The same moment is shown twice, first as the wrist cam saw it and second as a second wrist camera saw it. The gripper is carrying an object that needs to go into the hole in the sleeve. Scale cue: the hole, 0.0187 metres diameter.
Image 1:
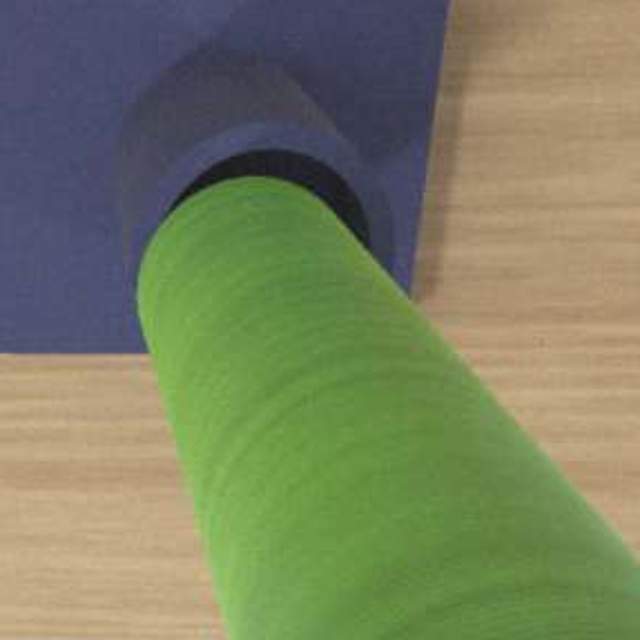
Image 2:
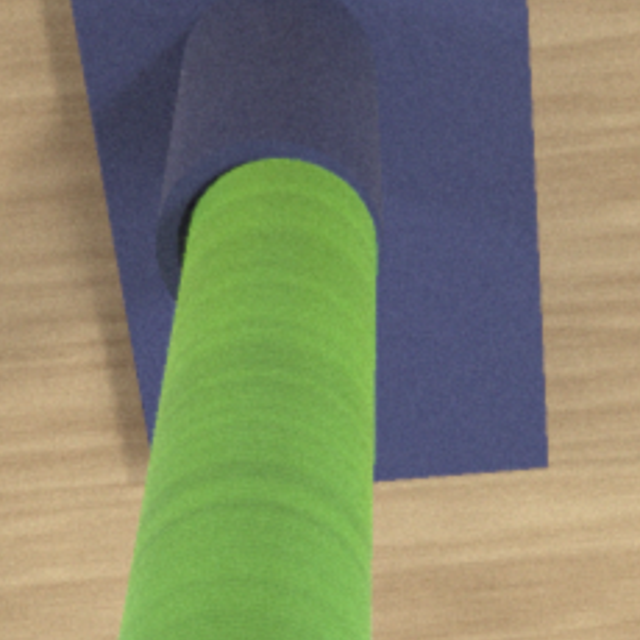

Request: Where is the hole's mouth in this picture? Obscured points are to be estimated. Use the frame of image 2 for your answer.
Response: (270, 248)

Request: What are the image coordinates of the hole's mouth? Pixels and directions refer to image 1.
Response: (260, 261)

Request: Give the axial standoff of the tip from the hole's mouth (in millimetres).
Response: 3 mm

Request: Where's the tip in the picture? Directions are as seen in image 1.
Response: (245, 288)

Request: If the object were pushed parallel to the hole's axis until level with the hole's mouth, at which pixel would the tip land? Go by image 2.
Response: (283, 232)

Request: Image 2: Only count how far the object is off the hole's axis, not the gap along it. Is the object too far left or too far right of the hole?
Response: right

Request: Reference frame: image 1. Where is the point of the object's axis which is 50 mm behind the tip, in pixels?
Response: (347, 481)

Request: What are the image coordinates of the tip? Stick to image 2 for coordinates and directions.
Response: (282, 246)

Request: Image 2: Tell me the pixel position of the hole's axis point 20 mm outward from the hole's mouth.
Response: (264, 343)

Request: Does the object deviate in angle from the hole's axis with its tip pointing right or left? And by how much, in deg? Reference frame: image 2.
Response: right, 1.3°

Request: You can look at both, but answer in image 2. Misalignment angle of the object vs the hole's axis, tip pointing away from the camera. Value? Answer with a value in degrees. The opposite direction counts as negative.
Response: -1.2

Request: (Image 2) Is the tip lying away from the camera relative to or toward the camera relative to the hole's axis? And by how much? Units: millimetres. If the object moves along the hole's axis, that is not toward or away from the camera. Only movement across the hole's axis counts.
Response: toward, 2 mm

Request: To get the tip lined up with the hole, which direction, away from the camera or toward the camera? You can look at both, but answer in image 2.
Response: away

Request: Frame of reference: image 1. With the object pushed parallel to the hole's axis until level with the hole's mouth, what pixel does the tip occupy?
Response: (241, 279)

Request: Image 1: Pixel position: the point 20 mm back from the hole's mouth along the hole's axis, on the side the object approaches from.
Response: (288, 322)

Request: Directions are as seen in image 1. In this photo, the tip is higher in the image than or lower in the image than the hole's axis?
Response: lower

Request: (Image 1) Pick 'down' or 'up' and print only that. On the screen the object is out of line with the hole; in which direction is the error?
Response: down
